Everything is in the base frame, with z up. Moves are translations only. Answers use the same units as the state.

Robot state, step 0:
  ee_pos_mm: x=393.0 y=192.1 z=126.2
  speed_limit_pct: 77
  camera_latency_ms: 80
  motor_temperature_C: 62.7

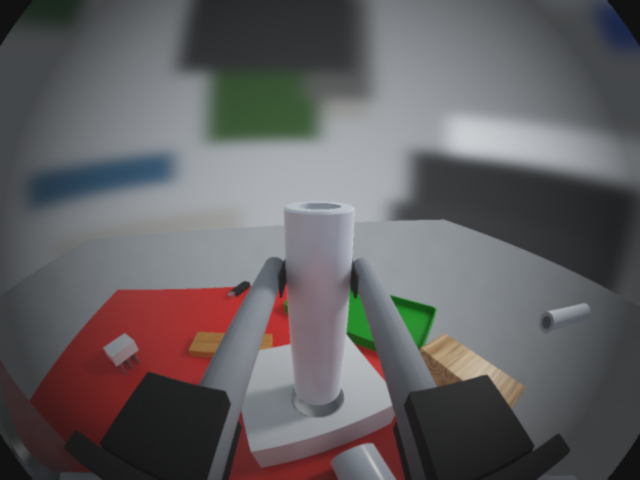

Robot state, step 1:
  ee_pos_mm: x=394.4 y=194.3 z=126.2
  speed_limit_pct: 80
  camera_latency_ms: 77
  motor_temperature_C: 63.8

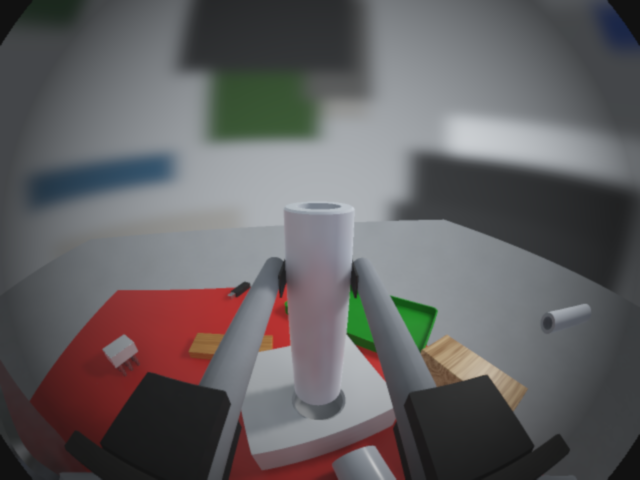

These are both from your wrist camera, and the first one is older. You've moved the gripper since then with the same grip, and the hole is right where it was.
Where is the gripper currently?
x=394.4 y=194.3 z=126.2

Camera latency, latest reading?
77 ms

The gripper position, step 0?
x=393.0 y=192.1 z=126.2
